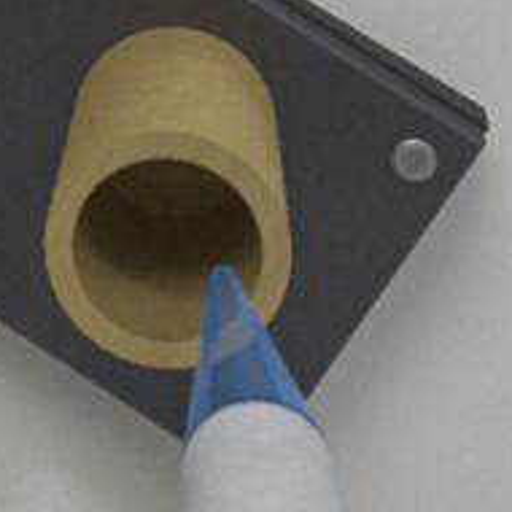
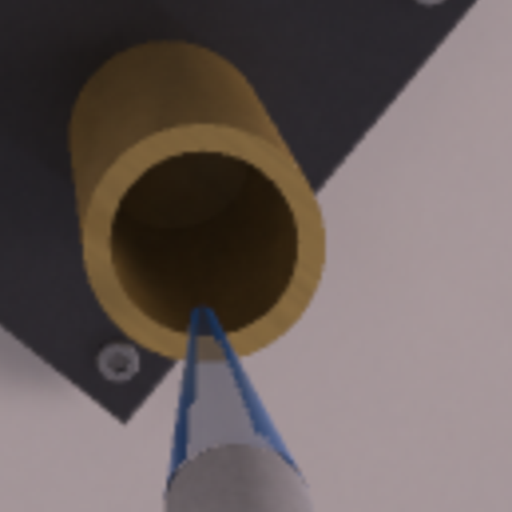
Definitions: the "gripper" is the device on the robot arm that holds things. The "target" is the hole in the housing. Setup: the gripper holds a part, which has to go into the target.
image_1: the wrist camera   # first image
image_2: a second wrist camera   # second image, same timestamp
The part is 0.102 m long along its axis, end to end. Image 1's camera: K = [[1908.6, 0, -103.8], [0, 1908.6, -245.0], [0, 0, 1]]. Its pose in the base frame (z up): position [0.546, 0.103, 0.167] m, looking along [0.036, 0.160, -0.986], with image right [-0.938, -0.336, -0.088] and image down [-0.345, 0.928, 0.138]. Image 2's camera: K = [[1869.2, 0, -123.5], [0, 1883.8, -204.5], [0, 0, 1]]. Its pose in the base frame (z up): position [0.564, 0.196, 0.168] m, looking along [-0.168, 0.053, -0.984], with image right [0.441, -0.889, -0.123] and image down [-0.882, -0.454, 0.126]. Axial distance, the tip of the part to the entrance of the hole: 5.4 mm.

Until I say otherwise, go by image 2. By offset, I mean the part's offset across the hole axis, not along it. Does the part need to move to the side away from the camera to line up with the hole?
No
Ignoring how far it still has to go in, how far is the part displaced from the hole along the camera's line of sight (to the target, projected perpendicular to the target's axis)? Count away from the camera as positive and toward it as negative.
+4 mm
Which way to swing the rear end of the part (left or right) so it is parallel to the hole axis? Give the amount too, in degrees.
right, 2.6°
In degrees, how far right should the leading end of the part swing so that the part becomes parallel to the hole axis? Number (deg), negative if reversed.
-2.6
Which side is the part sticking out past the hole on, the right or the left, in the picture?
left
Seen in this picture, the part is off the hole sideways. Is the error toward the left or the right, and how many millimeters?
Toward the left, 2 mm
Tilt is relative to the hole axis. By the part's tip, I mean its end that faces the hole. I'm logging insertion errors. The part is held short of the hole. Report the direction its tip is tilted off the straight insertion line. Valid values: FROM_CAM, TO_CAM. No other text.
TO_CAM
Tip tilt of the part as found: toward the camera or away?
As found, the tip is tilted 2.6° toward the camera.
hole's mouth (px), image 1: (166, 250)
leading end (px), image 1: (222, 276)
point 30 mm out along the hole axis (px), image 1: (157, 397)
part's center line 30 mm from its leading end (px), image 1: (253, 447)
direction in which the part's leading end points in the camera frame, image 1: [0.10, -0.12, 0.99]
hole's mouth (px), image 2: (203, 243)
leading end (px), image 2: (202, 317)
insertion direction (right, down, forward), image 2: [0.07, -0.06, 1.00]
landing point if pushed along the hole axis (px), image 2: (196, 296)
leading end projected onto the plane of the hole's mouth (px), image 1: (222, 253)
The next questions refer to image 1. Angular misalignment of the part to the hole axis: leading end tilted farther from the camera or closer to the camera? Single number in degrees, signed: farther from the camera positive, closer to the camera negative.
-1.3
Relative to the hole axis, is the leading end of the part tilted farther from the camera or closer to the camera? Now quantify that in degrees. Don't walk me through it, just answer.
closer, 1.3°
